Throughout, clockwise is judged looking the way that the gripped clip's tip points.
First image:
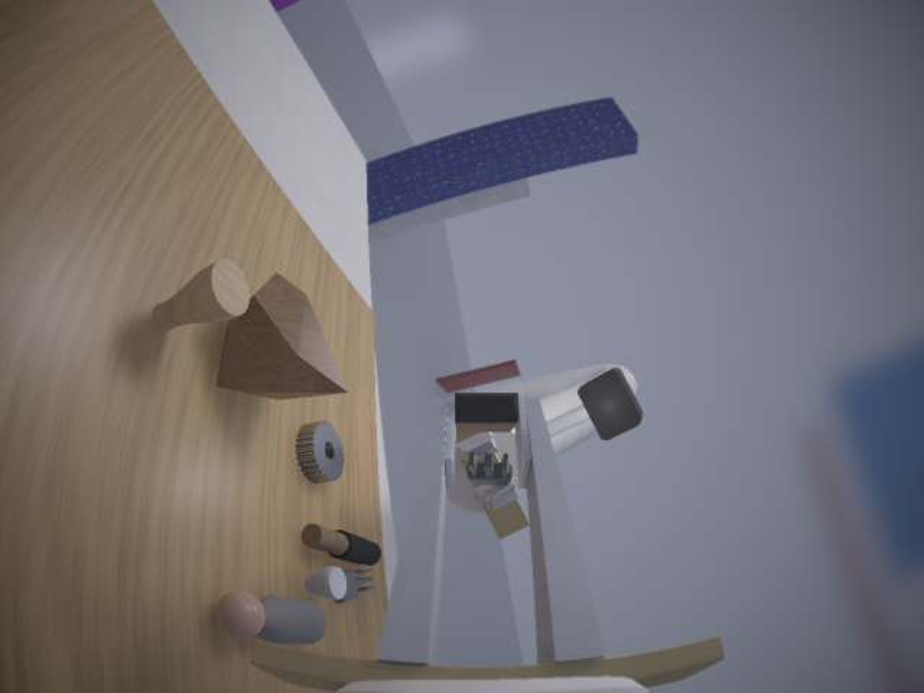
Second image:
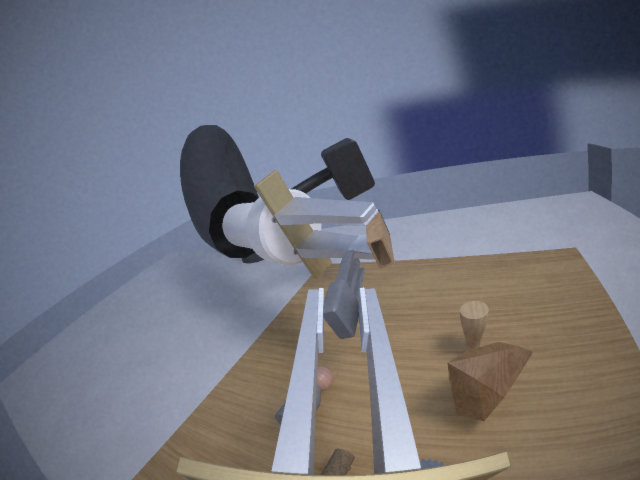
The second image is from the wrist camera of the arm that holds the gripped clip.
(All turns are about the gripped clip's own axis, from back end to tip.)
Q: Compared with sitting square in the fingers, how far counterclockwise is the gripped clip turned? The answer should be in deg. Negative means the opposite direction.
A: +29

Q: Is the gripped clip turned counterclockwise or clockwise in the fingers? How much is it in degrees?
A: 29° counterclockwise
